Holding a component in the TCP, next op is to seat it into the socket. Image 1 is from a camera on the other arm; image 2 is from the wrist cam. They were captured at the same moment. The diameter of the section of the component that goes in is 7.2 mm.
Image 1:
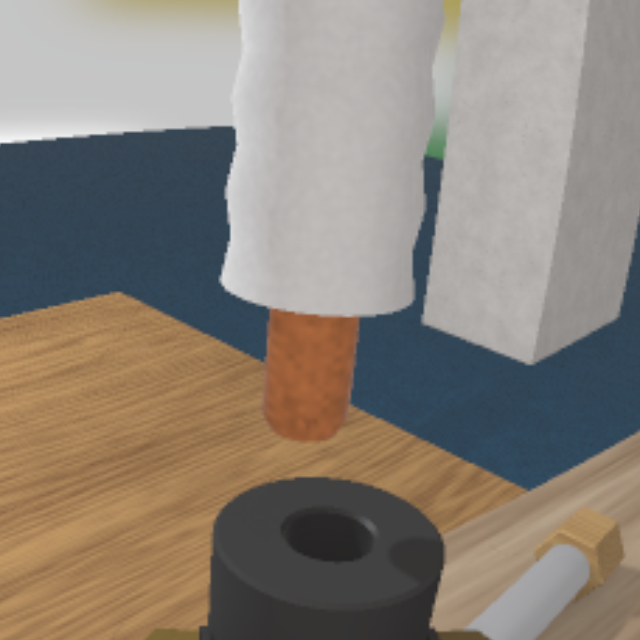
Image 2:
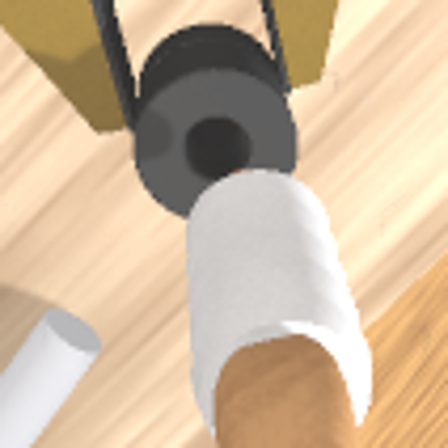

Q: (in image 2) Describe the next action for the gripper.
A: Move the component 3.2 mm left and 2.7 mm closer to the camera. Then push it straight in.
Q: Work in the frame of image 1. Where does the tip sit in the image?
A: (303, 426)
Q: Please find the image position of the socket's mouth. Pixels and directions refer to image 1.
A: (330, 532)
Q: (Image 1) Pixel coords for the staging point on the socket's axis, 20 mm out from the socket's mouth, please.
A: (358, 311)
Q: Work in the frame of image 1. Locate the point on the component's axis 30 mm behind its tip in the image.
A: (337, 58)
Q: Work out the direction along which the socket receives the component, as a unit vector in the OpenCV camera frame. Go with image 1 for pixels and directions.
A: [-0.07, 0.94, 0.34]
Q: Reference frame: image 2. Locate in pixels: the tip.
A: (249, 193)
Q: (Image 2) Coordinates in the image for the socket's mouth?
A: (216, 149)
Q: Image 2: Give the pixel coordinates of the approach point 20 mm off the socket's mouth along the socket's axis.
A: (223, 214)
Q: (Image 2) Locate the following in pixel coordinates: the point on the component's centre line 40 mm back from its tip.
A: (281, 370)
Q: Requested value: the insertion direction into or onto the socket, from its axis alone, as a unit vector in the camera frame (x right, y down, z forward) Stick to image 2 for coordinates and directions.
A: [-0.07, -0.26, 0.96]
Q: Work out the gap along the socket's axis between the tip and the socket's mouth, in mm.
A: 8.8 mm
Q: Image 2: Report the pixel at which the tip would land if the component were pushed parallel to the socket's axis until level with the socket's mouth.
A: (244, 165)
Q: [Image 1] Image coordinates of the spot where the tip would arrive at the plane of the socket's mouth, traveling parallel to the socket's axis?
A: (294, 513)
